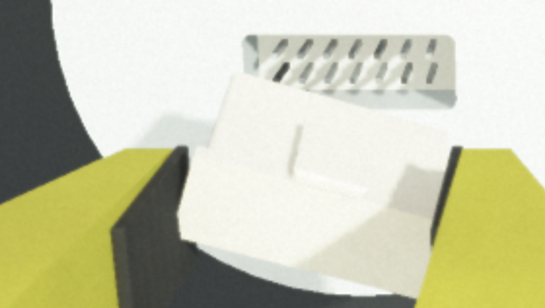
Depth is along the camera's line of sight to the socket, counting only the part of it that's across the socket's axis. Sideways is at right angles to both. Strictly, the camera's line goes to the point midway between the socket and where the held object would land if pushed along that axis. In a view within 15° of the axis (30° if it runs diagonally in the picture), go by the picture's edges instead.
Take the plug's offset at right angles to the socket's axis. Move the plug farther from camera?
No
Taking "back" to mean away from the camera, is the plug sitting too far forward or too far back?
too far back
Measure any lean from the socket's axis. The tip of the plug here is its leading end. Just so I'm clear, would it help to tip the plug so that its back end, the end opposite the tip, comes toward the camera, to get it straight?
Yes
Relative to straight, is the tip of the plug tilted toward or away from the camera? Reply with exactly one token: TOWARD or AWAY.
TOWARD
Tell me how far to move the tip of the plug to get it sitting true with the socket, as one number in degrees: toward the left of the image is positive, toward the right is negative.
-7°
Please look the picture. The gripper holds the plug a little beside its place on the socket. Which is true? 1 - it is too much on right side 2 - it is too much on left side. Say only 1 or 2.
1
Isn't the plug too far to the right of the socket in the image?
Yes
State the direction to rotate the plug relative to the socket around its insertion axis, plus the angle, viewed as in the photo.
counterclockwise, 19°
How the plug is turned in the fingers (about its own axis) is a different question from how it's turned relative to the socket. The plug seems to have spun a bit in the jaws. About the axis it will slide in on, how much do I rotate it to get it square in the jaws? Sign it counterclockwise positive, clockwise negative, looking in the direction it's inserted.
20°
